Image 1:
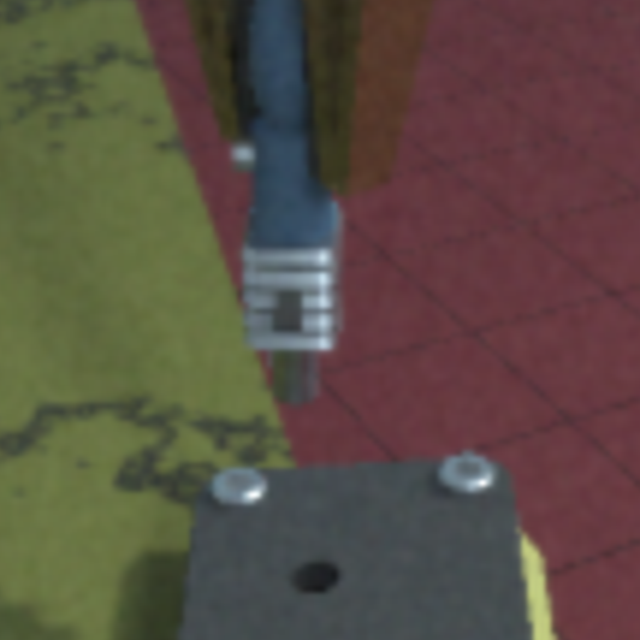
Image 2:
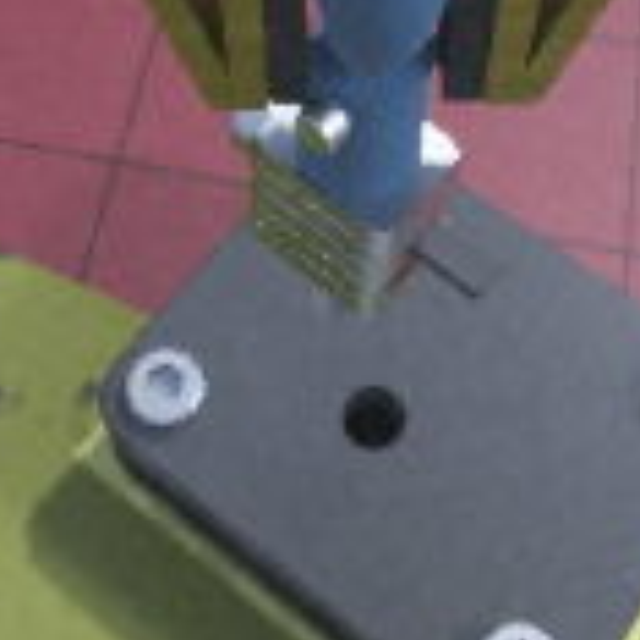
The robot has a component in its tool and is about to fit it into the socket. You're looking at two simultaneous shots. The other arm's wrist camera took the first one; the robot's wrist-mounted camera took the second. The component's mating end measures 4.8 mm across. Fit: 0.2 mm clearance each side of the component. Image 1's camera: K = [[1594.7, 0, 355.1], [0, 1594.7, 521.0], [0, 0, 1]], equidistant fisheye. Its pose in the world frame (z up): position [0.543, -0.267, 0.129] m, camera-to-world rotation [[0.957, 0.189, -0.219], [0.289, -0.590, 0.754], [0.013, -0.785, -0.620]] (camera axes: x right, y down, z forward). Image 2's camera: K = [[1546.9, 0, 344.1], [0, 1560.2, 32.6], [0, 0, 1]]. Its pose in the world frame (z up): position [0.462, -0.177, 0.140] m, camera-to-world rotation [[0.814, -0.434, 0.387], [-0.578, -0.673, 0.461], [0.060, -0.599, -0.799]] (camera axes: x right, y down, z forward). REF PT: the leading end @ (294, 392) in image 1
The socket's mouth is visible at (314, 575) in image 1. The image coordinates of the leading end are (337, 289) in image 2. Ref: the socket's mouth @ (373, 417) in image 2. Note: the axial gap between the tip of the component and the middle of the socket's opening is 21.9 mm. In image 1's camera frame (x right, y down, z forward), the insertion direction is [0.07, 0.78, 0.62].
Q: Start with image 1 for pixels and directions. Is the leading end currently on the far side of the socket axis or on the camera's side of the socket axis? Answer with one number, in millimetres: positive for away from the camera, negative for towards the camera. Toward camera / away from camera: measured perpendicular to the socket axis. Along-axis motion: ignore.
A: 4
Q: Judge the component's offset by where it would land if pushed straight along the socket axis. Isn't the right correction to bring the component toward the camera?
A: Yes
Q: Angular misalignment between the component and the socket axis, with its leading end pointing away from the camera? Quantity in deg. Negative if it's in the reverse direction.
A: 1
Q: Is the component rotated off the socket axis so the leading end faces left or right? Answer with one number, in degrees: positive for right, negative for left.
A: -4
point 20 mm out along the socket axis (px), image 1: (298, 428)
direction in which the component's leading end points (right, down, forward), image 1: [-0.01, 0.77, 0.63]
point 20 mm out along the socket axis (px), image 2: (380, 325)
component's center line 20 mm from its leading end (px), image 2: (357, 146)
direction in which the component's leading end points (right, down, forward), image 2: [-0.07, 0.59, 0.81]
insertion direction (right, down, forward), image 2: [-0.01, 0.55, 0.84]
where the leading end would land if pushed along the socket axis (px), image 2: (335, 394)
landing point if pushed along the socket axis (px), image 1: (312, 554)
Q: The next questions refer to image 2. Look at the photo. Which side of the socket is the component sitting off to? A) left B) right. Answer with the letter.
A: A
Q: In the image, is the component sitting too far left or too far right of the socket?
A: Left
